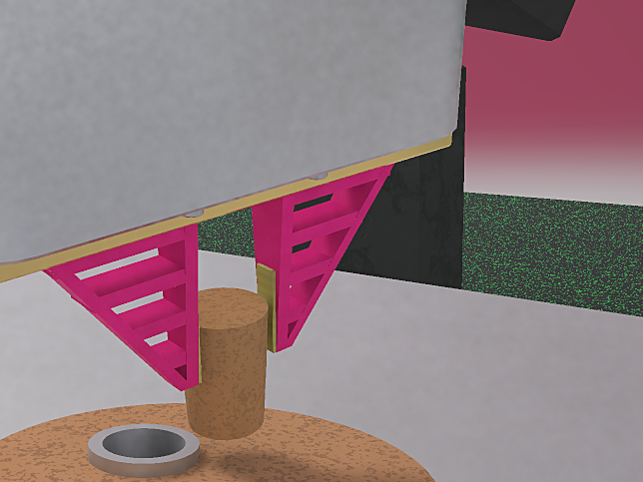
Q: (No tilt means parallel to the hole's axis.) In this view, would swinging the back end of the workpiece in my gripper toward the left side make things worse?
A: Yes
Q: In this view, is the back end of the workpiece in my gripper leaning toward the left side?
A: Yes
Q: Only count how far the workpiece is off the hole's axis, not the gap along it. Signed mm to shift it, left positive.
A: 20.8 mm
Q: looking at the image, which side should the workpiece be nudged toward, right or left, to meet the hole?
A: left
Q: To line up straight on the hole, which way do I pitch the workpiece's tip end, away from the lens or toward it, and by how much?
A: Toward the lens, 14°
